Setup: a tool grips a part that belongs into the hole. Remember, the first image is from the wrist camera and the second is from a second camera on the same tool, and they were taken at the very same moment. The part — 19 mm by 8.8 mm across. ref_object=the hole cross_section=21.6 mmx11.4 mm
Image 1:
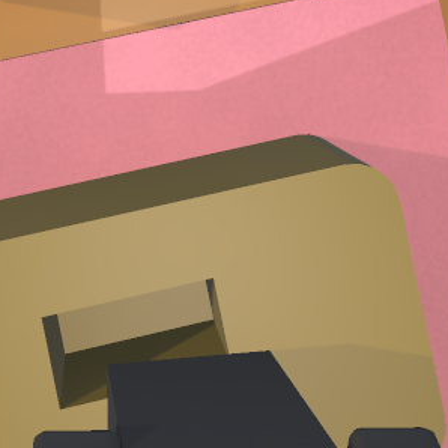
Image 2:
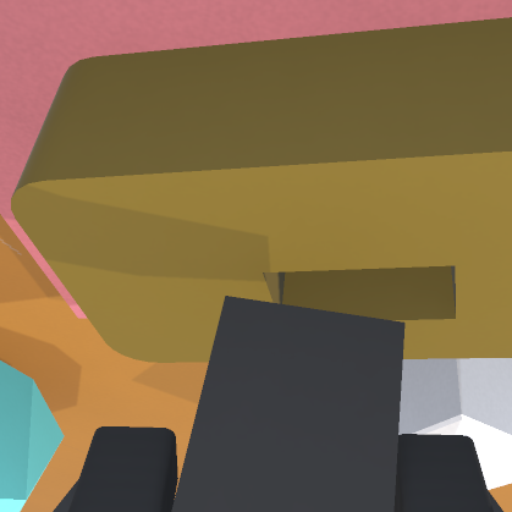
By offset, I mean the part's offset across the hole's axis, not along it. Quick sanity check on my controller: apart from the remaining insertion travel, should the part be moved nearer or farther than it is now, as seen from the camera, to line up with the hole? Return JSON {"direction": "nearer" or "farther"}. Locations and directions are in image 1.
{"direction": "nearer"}
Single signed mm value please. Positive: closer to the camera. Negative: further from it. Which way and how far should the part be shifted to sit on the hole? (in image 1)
3.9
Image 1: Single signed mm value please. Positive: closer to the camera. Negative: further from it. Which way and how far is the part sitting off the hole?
-3.9
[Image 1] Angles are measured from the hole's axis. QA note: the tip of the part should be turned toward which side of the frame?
Right
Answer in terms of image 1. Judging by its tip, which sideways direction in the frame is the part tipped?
Left
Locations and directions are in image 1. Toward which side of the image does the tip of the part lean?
Left
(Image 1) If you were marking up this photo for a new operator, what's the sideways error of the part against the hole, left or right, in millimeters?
Right, 5.0 mm
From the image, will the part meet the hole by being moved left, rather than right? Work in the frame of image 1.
Yes
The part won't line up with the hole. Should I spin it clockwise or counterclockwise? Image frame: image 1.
Spin it 11° counterclockwise.
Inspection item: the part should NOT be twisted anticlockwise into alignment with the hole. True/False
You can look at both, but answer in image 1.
False
